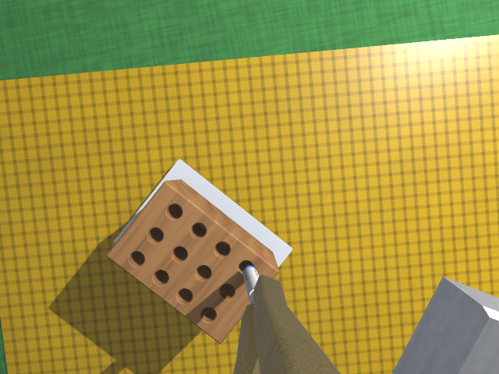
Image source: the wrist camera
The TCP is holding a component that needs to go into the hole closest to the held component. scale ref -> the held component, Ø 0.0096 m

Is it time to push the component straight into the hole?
Not yet. Swing the component's back end 3° to the left and 8° further from the camera, pivoting on its leading end. Shift the component 2.4 mm to the left and 0.9 mm nearer to the camera. Then guide it straight in.
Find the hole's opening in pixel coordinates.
[245, 268]
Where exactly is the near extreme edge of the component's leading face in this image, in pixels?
[249, 266]
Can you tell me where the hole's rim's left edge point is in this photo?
[238, 268]
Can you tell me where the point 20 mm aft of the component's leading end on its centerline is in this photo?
[251, 277]
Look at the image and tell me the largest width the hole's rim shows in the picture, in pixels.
15
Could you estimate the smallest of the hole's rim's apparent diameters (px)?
15
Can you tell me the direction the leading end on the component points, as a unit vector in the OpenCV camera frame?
[-0.06, 0.09, 0.99]
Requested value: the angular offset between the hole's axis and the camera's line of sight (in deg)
17
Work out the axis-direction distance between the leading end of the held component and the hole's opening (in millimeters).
5.0
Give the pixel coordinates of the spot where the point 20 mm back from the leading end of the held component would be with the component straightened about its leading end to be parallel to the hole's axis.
[249, 281]
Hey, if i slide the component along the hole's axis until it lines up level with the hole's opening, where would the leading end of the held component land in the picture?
[249, 269]
